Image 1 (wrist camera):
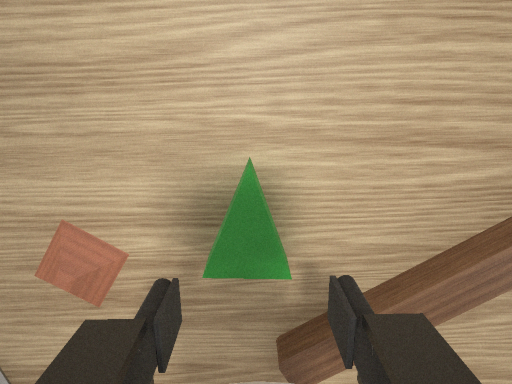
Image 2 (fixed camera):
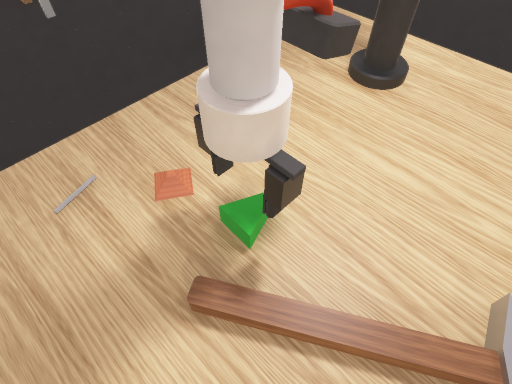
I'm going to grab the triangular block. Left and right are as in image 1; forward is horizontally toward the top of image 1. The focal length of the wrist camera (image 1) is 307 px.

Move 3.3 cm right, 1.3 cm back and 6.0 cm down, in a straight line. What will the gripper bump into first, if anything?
The triangular block

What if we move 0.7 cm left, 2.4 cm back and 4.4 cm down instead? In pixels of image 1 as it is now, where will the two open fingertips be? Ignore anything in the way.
[189, 289] and [293, 287]

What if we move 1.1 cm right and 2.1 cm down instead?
[216, 271] and [341, 269]

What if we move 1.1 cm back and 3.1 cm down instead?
[196, 281] and [311, 279]
